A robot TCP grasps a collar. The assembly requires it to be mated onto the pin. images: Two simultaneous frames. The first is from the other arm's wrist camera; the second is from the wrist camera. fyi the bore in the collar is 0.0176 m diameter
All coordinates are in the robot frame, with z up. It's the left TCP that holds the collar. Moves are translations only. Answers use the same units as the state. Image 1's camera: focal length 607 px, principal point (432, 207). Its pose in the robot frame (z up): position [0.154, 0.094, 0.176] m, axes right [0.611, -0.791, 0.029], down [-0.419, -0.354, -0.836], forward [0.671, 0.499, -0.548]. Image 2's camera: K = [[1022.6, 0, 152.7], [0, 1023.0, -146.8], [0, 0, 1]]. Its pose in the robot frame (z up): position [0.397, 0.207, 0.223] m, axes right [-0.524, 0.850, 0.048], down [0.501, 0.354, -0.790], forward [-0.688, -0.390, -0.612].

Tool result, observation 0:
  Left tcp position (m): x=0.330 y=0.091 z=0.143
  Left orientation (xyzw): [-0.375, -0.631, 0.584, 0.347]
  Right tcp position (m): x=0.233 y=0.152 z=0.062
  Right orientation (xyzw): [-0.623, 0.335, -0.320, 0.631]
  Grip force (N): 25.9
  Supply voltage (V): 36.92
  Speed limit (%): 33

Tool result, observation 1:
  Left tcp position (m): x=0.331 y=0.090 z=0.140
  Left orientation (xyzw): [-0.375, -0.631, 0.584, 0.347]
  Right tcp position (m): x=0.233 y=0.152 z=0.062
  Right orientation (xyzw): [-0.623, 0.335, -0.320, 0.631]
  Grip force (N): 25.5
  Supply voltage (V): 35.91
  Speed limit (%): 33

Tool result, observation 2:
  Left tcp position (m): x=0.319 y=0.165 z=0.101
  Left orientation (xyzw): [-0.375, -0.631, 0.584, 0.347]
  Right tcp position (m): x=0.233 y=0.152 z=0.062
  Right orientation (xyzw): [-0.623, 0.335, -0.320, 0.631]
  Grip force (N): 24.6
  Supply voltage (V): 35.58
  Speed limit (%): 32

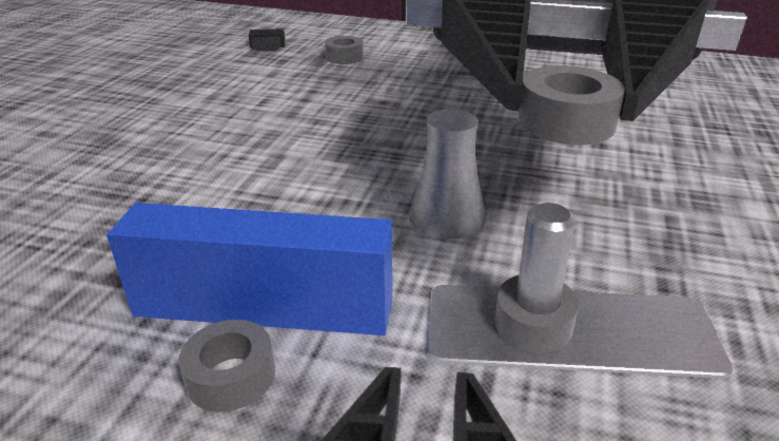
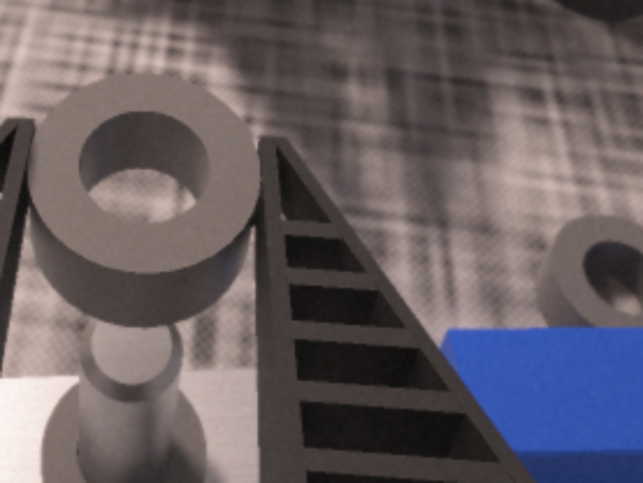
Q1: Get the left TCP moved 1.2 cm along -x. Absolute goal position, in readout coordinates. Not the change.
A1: x=0.307 y=0.165 z=0.101

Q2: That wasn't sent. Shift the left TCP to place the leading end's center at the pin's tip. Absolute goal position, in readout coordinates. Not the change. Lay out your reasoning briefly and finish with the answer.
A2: Now at x=0.319 y=0.165 z=0.101
Move by x=0.000 y=0.000 z=-0.035
x: 0.319 + 0.000 = 0.319
y: 0.165 + 0.000 = 0.165
z: 0.101 - 0.035 = 0.066
Answer: x=0.319 y=0.165 z=0.066
